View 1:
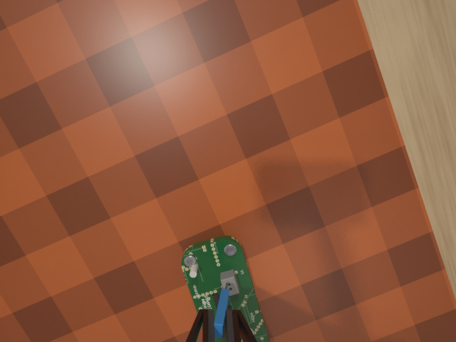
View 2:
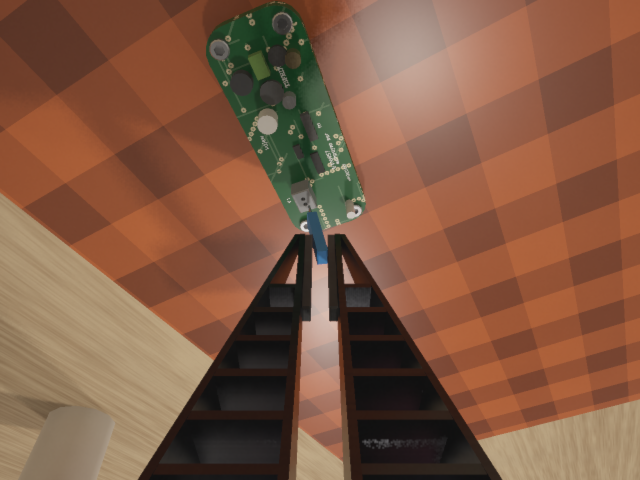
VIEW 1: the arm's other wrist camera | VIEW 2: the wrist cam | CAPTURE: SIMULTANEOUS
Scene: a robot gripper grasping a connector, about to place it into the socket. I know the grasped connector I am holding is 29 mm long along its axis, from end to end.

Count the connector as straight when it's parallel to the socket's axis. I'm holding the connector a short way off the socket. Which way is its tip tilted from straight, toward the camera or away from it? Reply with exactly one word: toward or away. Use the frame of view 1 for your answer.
toward

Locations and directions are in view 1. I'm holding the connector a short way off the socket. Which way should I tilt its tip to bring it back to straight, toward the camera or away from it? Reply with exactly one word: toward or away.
away

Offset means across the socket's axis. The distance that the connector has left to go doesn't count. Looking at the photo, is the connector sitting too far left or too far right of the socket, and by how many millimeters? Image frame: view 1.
Too far left, 1.5 mm

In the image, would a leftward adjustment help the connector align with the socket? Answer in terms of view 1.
No

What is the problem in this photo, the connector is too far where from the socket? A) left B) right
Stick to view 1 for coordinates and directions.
A

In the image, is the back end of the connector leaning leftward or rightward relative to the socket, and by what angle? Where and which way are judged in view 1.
Leftward, 7°

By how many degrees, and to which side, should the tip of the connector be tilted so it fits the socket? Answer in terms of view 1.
7° to the left

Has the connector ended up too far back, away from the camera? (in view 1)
No

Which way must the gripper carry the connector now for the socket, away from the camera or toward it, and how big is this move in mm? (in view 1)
Away from the camera, 2.0 mm.

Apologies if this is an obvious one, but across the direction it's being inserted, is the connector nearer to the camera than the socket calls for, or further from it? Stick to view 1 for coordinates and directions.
nearer
